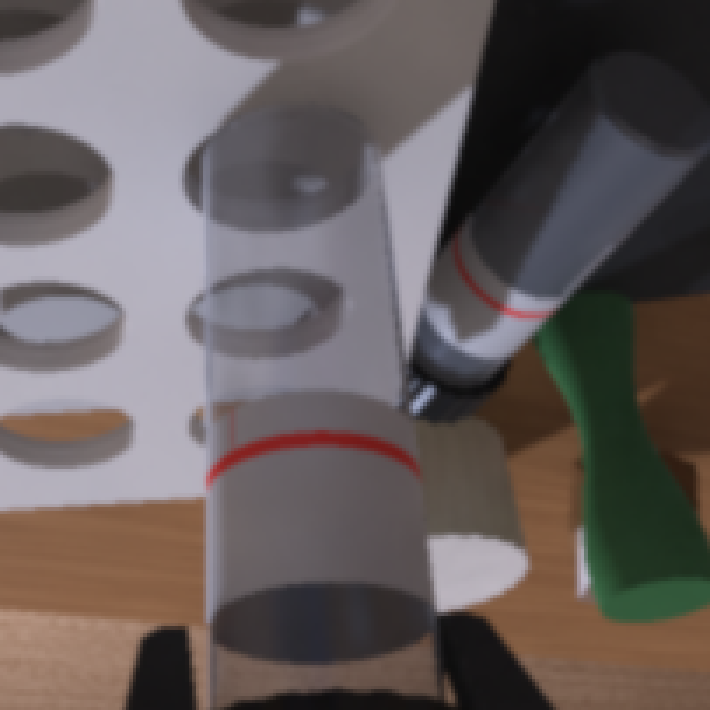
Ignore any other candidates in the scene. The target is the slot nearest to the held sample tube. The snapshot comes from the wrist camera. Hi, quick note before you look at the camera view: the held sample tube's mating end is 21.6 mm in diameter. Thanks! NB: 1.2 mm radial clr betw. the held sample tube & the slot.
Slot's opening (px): (278, 175)
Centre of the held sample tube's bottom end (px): (291, 157)
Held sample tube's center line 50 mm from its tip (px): (316, 547)
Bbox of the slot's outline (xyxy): [183, 110, 374, 232]
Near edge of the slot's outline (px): (269, 112)
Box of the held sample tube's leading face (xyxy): [212, 103, 371, 206]
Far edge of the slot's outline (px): (286, 231)
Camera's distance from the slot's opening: 16.2 cm
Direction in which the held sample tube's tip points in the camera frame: [-0.01, -0.80, 0.60]
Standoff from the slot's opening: 0.7 mm
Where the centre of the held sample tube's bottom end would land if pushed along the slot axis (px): (290, 152)
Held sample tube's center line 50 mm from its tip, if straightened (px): (346, 547)
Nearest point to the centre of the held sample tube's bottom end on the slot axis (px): (279, 179)

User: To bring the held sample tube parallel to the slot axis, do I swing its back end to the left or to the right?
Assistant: Right

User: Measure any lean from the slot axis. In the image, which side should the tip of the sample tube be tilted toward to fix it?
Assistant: Left

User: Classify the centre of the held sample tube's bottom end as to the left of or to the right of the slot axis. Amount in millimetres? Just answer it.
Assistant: Right, 1.9 mm

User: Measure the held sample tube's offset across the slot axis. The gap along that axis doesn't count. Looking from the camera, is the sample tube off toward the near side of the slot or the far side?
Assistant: Near side

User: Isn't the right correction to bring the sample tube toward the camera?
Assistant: No
